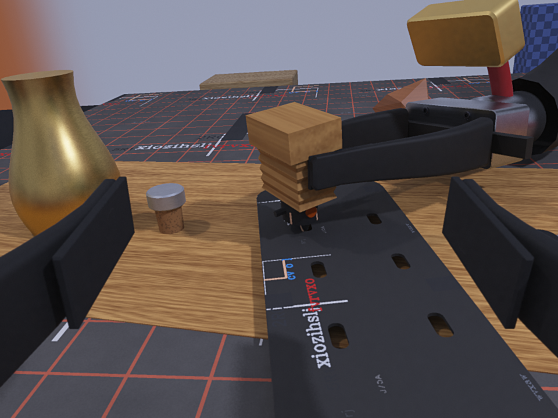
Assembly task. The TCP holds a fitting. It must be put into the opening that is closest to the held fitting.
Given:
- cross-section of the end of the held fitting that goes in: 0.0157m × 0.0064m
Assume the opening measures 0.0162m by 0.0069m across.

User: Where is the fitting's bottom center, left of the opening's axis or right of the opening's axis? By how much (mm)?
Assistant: left, 3 mm
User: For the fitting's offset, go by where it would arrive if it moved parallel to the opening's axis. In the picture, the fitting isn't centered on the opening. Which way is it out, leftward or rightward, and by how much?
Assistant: Leftward, 3 mm
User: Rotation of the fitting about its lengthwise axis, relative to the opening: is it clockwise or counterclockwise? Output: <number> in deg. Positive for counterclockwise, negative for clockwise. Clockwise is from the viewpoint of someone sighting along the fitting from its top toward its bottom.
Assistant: 28
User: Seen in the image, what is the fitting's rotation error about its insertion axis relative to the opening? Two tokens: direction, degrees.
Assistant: anticlockwise 28
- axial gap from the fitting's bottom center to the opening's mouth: 1 mm
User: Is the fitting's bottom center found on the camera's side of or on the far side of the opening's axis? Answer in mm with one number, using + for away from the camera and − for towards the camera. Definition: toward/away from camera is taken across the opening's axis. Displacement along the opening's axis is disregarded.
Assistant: -3
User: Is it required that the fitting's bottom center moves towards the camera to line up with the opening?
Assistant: no
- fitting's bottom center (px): (300, 227)
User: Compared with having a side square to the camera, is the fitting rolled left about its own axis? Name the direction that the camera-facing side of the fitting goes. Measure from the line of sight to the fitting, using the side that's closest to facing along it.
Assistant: no
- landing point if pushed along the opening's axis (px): (300, 227)
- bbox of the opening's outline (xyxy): [299, 219, 312, 231]
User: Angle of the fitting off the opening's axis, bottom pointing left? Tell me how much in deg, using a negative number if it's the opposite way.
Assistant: -1
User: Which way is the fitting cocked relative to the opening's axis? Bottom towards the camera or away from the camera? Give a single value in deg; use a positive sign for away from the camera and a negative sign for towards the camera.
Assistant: 5
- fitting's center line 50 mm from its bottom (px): (294, 149)
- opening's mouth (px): (305, 225)
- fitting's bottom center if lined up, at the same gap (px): (305, 224)
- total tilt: 5 deg
